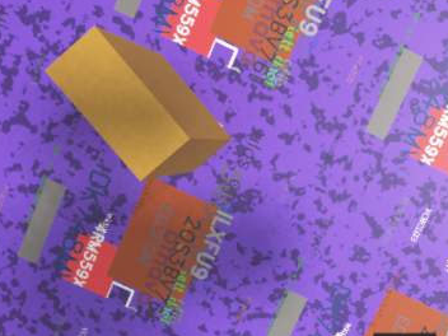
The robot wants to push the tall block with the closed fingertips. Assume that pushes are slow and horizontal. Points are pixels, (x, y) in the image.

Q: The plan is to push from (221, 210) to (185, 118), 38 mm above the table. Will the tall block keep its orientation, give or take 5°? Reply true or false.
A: false
